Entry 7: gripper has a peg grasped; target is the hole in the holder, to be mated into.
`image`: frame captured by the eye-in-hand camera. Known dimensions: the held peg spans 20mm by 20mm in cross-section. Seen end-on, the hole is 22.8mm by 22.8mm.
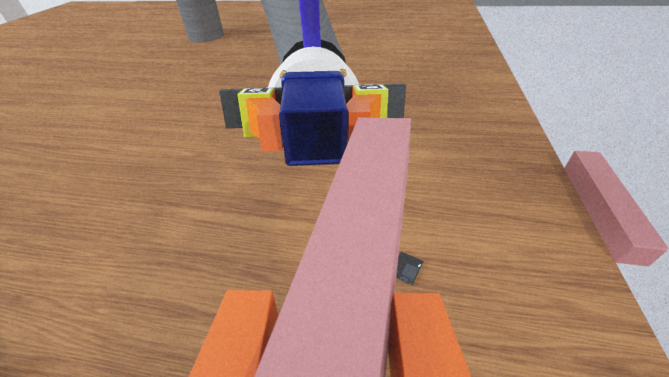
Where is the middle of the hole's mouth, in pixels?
[314, 138]

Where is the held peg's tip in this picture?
[384, 139]

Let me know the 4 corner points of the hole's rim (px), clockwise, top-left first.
[285, 115], [341, 113], [341, 160], [290, 162]

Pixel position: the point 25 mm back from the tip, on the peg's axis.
[375, 176]

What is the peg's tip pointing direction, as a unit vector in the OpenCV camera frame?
[0.24, -0.62, 0.75]

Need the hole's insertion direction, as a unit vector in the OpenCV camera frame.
[-0.06, -0.63, 0.77]

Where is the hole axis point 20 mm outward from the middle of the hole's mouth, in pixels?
[315, 166]

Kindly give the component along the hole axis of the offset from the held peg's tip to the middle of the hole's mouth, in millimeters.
8

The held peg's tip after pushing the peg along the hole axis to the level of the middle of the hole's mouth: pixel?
[381, 130]

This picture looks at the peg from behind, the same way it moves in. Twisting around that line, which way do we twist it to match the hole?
Clockwise.

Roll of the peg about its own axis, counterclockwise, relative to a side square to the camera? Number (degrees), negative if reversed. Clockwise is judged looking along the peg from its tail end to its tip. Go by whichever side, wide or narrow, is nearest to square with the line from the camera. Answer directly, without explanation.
12

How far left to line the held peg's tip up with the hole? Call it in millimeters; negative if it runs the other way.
28

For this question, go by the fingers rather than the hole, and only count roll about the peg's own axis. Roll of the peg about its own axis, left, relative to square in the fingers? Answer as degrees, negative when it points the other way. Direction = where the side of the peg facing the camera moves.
5

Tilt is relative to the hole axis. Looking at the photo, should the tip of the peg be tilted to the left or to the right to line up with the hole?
To the left.
